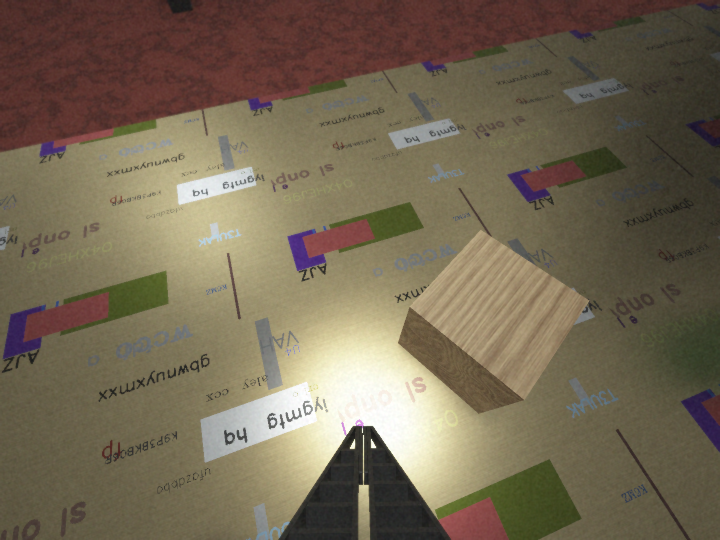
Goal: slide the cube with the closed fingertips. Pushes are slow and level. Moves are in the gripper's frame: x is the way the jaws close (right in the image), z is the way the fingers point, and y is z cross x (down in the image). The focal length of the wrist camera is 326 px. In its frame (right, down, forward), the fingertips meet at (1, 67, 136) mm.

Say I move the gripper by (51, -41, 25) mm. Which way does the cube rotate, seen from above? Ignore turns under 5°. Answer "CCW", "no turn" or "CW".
CW
